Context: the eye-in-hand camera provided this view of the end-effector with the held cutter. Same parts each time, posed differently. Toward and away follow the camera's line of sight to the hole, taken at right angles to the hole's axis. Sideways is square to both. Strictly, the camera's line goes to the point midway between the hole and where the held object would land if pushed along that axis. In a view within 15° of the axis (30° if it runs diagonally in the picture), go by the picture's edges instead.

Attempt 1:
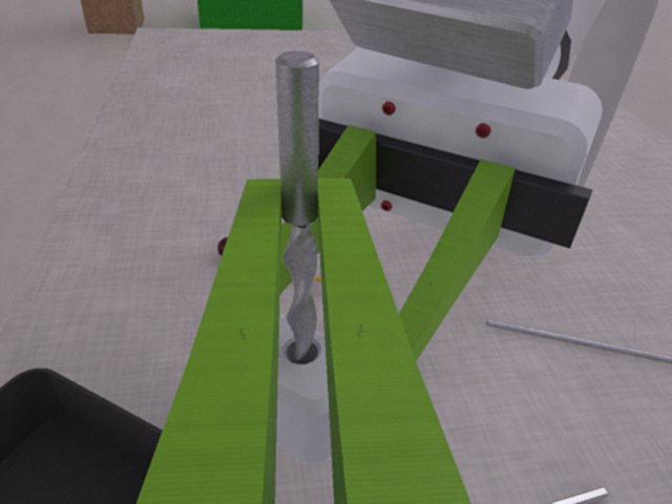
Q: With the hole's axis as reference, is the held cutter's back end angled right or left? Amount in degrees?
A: 0°

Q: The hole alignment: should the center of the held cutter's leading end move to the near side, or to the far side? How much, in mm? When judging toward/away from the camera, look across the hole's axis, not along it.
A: 0.0 mm

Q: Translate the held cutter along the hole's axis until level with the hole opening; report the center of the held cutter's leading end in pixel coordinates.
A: [302, 349]

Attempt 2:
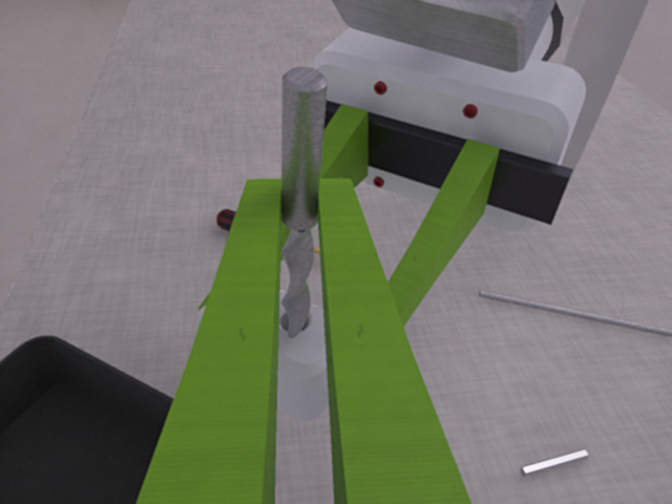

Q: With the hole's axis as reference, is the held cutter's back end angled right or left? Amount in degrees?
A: 2° right

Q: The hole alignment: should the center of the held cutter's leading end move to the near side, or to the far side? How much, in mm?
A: 4.2 mm to the far side

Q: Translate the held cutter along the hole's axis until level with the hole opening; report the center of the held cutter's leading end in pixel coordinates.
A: [294, 331]

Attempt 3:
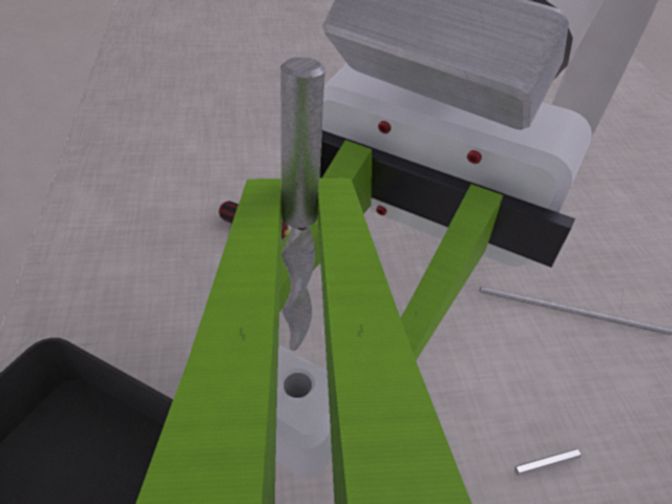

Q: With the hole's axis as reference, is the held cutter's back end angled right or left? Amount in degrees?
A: 2° right

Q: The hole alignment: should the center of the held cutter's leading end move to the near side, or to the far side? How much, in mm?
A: 1.4 mm to the near side

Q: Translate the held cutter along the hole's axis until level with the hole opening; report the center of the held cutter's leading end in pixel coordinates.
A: [297, 379]

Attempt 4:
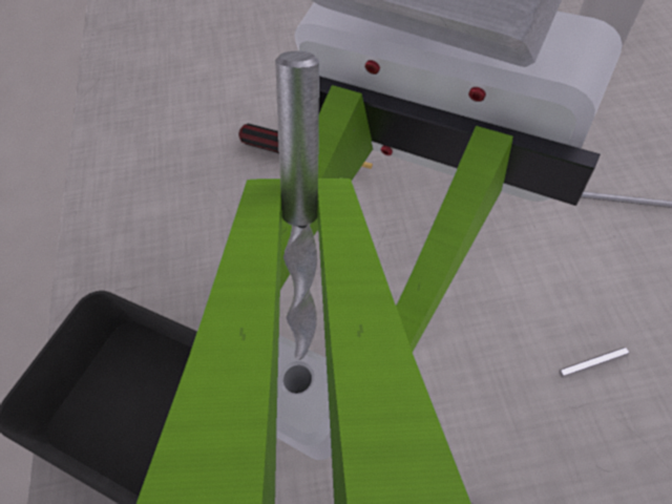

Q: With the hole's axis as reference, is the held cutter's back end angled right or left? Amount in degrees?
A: 16° right

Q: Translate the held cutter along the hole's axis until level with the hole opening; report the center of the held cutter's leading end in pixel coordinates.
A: [311, 370]
